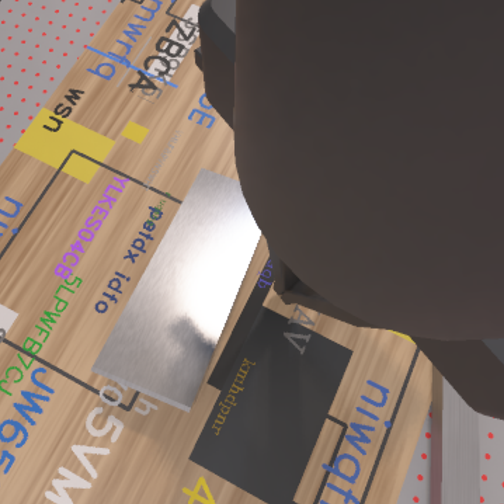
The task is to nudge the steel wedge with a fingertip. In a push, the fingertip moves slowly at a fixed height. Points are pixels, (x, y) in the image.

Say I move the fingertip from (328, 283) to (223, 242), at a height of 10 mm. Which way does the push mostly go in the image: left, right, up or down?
left

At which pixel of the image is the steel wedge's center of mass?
(184, 302)

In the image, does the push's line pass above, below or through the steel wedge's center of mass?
Above it

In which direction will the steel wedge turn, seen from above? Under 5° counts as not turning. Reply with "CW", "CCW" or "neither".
CCW
